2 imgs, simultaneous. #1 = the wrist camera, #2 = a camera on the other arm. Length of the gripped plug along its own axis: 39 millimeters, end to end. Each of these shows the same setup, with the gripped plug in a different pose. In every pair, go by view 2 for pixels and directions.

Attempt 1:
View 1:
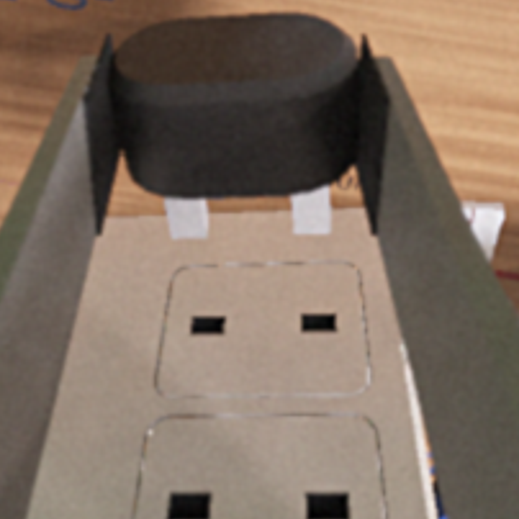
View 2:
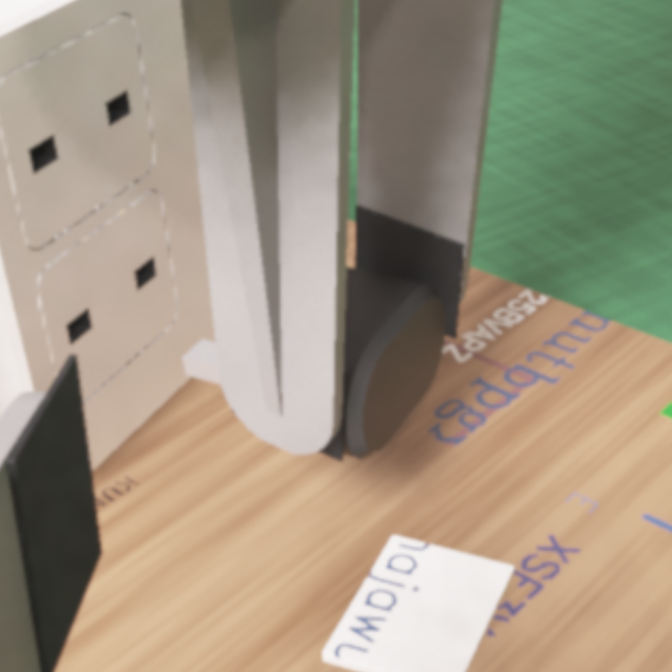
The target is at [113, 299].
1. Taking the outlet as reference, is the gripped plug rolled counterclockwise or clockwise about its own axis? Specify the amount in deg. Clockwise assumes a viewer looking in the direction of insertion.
0°

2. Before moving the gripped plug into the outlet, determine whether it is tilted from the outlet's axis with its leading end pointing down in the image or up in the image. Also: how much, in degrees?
0°

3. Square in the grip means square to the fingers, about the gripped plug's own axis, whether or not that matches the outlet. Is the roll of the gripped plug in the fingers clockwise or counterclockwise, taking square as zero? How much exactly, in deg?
clockwise, 3°
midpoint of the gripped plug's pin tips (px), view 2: [223, 326]

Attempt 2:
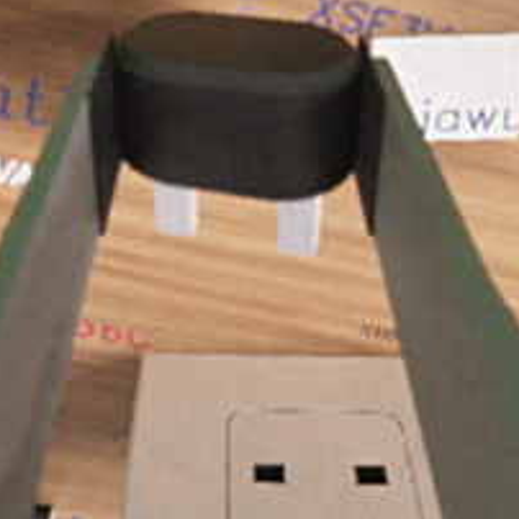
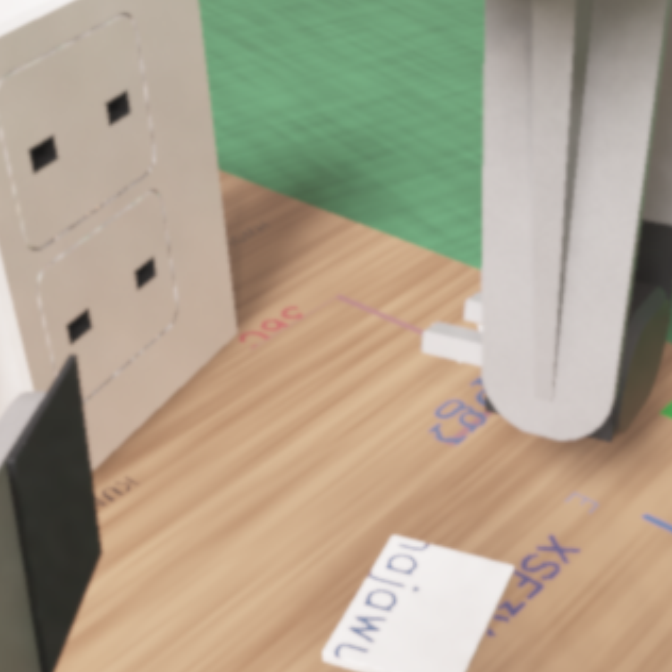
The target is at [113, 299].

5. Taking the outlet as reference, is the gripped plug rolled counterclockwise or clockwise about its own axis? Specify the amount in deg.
clockwise, 14°

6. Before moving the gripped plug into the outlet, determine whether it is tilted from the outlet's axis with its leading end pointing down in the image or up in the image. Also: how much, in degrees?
0°

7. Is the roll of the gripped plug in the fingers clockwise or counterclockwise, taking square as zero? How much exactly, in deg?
clockwise, 14°
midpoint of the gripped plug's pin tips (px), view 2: [449, 320]

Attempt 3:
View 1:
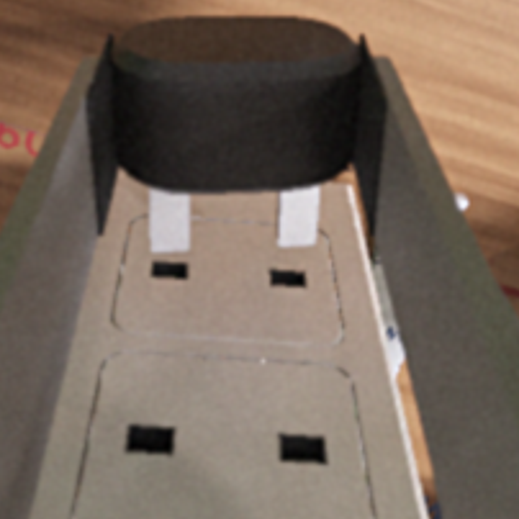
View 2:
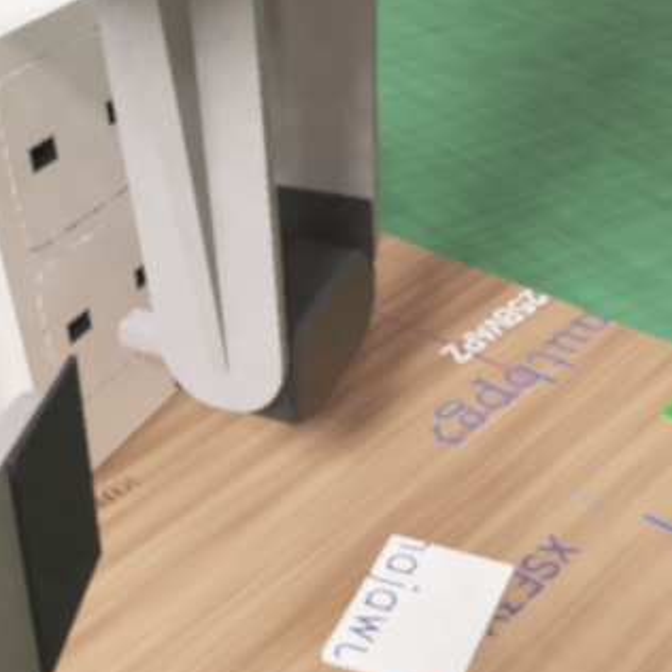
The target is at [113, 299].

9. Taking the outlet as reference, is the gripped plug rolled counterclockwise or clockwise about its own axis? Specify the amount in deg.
counterclockwise, 6°

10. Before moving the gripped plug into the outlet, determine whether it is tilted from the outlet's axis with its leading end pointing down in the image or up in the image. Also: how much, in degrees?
0°

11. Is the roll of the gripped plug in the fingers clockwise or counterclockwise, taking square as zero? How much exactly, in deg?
counterclockwise, 6°
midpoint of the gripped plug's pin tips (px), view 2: [155, 292]

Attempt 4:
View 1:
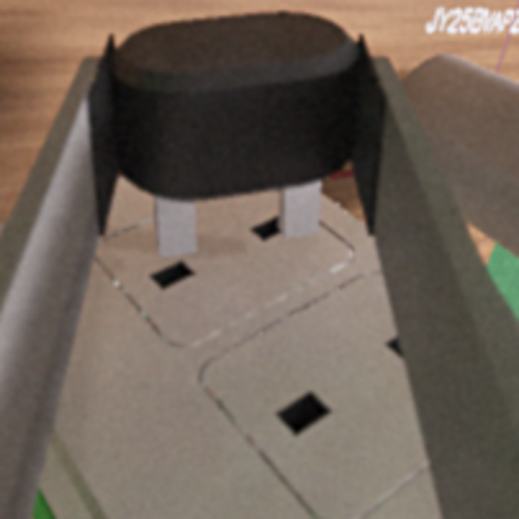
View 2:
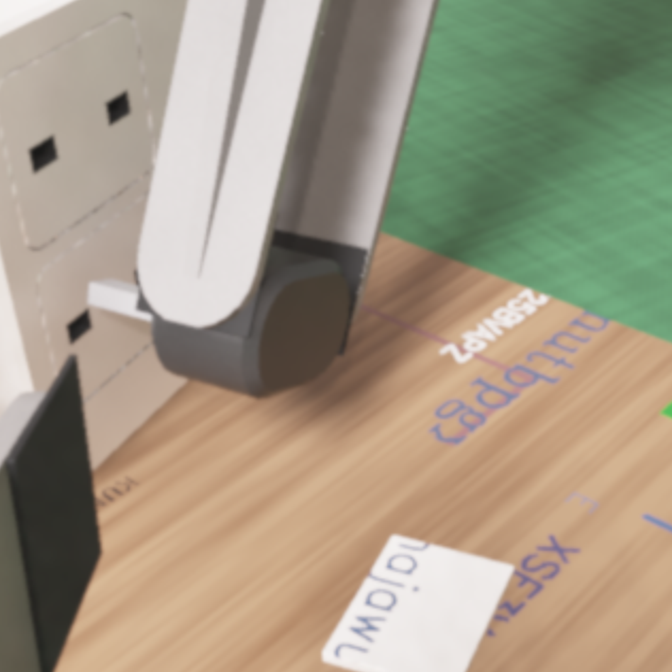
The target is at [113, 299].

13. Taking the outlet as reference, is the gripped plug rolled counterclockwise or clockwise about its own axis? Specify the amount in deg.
clockwise, 23°

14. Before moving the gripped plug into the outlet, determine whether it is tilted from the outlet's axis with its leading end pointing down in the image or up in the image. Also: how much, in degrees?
up, 1°

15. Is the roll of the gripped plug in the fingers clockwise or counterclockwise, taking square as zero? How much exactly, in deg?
counterclockwise, 13°
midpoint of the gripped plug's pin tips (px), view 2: [132, 284]
